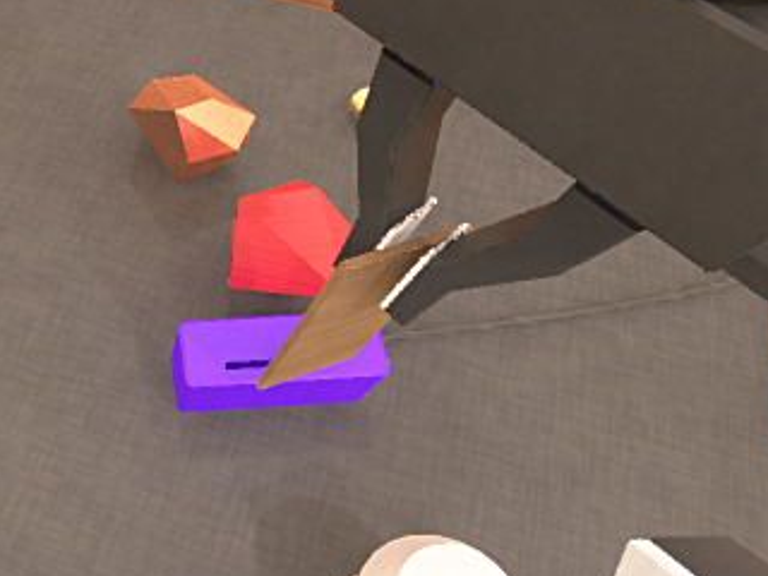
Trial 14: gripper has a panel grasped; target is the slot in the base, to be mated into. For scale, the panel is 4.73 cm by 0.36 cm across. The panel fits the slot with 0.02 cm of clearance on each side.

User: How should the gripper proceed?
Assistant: Tilt the panel's top 4 degrees left and 3 degrees down in the image, pivoting on its tip. Turn it 17 degrees clockwise, as seen from its top. Shift the panel 8 mm left and 9 mm up in the image. Then guide it straight in.
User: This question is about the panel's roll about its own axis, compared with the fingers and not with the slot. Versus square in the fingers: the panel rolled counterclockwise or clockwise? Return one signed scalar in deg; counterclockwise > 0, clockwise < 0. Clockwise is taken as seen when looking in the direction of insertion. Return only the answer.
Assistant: -19
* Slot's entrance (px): [276, 362]
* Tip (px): [304, 370]
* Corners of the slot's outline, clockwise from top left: [224, 362], [327, 355], [329, 363], [226, 369]
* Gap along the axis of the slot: 13 mm
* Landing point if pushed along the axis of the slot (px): [296, 381]
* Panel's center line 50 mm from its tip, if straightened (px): [346, 317]
